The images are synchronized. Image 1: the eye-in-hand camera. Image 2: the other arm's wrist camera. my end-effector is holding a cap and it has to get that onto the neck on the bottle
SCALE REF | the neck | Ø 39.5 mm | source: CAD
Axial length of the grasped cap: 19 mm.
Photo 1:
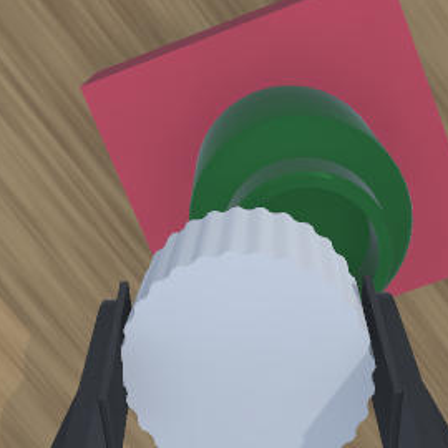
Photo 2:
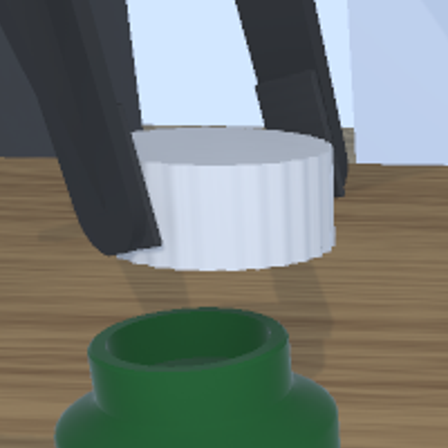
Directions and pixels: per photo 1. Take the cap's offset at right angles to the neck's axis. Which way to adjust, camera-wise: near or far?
Near.
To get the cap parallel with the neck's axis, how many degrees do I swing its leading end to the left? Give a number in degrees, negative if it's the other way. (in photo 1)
4
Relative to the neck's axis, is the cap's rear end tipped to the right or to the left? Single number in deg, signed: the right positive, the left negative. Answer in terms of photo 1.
-4
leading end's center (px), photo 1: (249, 311)
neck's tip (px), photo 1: (308, 254)
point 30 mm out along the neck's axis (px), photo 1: (327, 331)
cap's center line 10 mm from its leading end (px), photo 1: (247, 339)
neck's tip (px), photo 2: (188, 337)
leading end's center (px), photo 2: (221, 242)
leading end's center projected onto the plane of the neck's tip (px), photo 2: (228, 315)
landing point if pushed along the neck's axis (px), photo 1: (247, 274)
